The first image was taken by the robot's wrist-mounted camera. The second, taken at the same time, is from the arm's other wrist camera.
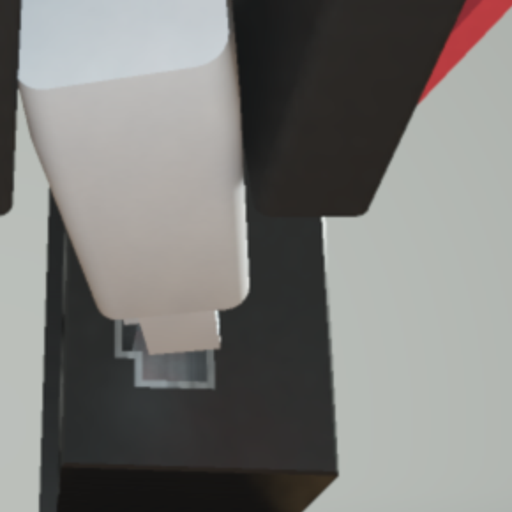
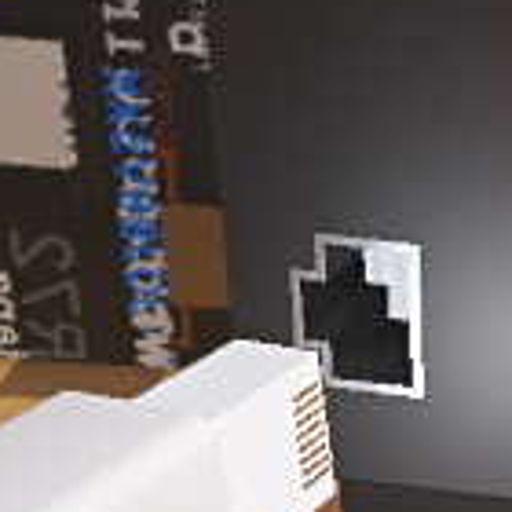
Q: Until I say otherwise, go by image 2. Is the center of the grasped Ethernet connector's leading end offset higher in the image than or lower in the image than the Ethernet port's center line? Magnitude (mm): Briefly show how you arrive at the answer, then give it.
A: Tip at x=288, y=415, Ethernet port at x=369, y=316
Gap along the axis ≈ 14.8 mm
Pushed straight in, it lands at x=358, y=345
Its miss has a component of 28.9 px down in the image
Scale that way ≈ 11.37 px/mm
Offset = 28.9 / 11.37 = 2.5 mm
So: Lower, 2.5 mm
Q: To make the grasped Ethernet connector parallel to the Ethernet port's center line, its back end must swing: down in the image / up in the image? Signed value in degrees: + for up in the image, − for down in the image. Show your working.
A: Tip at x=288, y=415
10 mm back along its center line: x=204, y=474
If it were straight, that would be at x=231, y=474
The difference has a component of 2.0 px down in the image
At about 13.31 px/mm, that's 2.0 / 13.31 = 0.2 mm
Its back end leans asin(0.2 / 10) = 1° that way, so its tip points up in the image
So: 1
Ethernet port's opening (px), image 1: x=174, y=329
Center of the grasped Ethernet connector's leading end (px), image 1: x=181, y=295
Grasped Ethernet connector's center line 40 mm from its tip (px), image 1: x=133, y=53
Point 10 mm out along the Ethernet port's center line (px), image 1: x=186, y=291
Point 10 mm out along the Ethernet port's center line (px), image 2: x=325, y=361
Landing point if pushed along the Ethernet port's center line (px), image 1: x=164, y=352
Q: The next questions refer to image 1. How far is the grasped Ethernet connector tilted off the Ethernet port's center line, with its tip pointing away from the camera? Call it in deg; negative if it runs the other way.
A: 5
